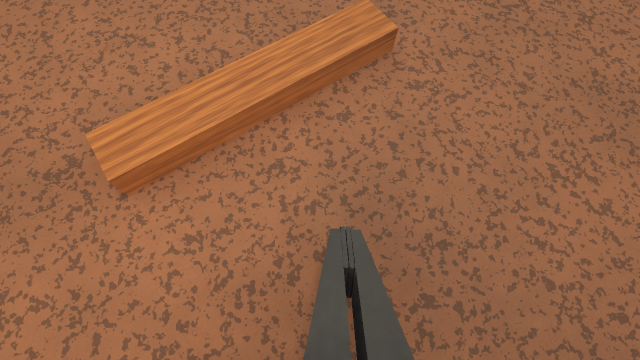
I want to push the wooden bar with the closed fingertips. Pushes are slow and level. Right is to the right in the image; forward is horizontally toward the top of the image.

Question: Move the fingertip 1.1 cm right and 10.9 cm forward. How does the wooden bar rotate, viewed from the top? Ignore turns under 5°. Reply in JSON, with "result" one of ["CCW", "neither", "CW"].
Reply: {"result": "CCW"}

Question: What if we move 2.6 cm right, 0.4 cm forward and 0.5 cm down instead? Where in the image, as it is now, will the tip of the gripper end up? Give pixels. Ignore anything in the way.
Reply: [413, 234]
